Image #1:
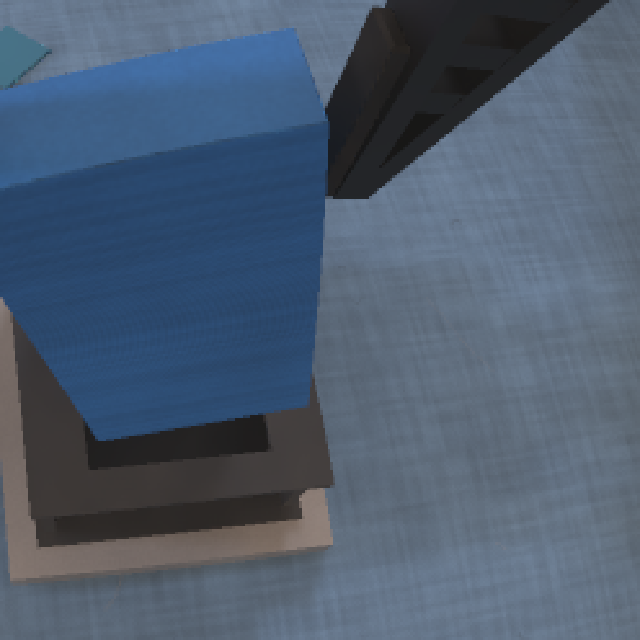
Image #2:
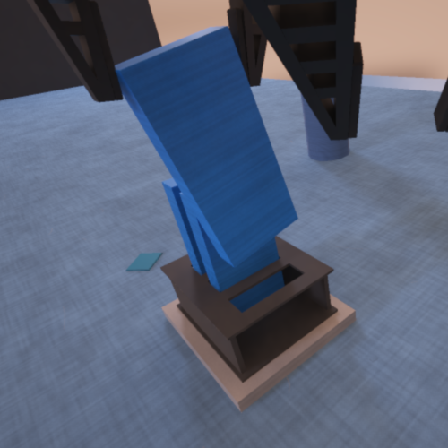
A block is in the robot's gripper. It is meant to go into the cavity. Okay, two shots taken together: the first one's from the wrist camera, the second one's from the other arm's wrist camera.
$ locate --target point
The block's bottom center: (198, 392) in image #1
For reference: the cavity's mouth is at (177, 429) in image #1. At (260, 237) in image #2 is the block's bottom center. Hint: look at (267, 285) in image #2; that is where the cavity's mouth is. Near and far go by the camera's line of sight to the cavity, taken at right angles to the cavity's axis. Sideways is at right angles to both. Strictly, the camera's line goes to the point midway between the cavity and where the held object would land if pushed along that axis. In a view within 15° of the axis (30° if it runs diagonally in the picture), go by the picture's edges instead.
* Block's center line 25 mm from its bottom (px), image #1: (184, 340)
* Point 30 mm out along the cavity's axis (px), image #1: (192, 377)
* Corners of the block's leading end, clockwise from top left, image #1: (91, 378), (294, 342), (308, 406), (99, 442)
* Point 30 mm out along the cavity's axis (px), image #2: (256, 239)
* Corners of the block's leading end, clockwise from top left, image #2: (220, 257), (282, 210), (298, 218), (234, 268)
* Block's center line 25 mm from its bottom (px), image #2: (240, 195)
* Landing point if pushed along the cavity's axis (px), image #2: (272, 289)
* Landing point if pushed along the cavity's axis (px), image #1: (180, 446)

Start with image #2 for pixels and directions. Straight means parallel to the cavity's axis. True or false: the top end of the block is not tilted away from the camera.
True

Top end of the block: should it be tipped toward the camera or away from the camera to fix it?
away

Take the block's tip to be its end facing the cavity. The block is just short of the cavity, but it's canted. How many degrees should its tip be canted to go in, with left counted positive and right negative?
+10°

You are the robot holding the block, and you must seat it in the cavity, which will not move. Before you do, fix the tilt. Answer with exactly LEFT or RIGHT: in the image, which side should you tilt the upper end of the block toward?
RIGHT

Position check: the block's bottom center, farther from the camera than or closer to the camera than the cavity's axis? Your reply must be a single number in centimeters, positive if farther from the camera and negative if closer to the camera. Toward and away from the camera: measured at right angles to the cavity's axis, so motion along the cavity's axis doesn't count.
-0.36

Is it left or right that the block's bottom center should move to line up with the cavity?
Left

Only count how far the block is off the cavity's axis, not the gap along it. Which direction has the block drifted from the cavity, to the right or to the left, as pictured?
It has drifted to the right.
